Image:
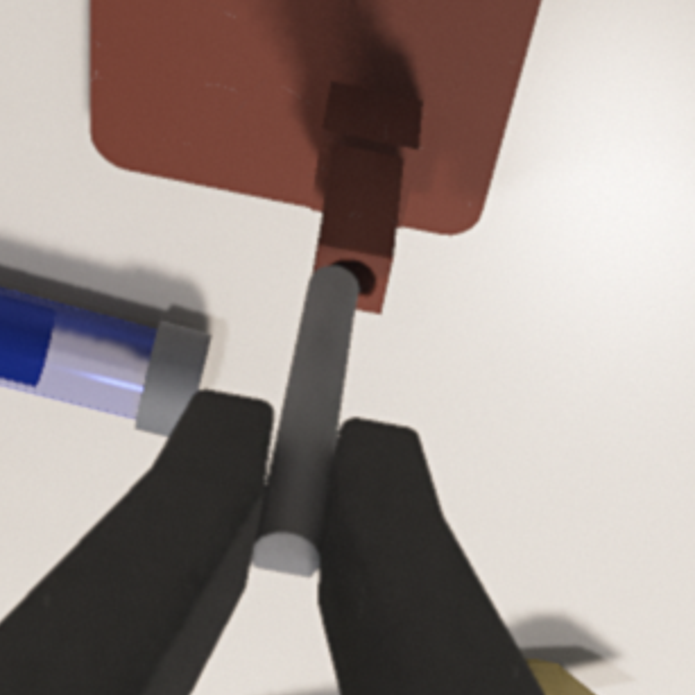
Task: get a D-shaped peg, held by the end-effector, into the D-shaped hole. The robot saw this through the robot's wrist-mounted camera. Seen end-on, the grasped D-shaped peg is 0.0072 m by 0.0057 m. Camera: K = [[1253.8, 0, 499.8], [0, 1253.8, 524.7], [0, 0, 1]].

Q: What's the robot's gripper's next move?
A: Tilt the D-shaped peg's back end 9 degrees further from the camera, pivoting on its tip. Move the D-shaped peg 2.2 mm to the right and 3.1 mm further from the camera. Then push it straight in.
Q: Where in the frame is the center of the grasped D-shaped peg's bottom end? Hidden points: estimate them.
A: (333, 288)
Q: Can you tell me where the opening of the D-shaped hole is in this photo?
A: (349, 280)
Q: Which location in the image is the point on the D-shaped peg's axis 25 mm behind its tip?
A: (315, 385)
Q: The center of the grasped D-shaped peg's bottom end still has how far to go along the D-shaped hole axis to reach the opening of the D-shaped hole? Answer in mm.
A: 6.4 mm
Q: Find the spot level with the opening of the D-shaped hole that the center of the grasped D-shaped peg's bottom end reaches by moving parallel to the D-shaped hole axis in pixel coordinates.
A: (337, 261)
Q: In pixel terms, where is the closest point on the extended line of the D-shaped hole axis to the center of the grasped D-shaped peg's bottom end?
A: (346, 308)
